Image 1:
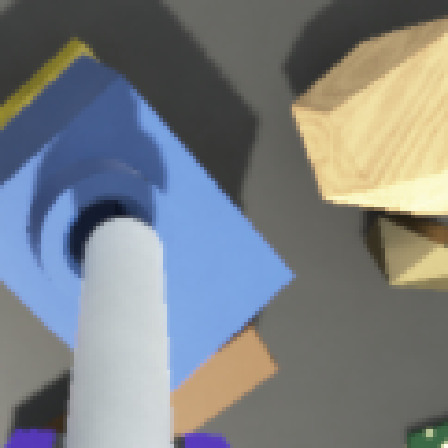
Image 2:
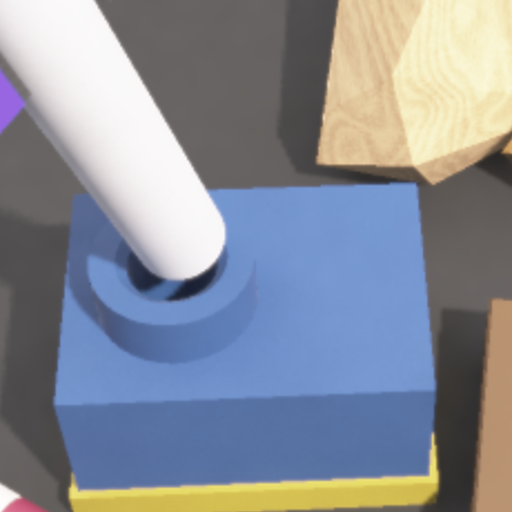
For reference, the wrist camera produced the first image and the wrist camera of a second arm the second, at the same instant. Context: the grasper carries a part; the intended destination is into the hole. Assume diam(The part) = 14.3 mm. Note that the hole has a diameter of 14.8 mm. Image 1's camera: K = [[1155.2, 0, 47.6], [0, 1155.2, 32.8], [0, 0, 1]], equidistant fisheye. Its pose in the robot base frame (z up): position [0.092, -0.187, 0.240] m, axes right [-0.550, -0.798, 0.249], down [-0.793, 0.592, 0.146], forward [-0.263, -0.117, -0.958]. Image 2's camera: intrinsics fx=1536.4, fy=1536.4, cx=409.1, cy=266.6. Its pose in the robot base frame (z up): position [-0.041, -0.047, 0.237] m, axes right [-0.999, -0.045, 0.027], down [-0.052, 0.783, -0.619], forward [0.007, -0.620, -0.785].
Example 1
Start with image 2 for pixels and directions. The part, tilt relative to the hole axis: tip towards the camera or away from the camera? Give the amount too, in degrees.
Away, 15 deg
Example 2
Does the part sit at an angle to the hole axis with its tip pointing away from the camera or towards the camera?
Away
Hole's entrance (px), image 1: (108, 240)
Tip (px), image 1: (123, 254)
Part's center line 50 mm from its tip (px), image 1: (120, 388)
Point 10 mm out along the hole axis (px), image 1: (125, 257)
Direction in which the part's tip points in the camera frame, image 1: [0.07, -0.21, 0.98]
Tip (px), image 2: (180, 237)
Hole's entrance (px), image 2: (171, 258)
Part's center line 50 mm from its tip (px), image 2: (80, 88)
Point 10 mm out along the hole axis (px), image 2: (165, 217)
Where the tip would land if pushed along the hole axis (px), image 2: (183, 256)
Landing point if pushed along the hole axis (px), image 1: (115, 245)
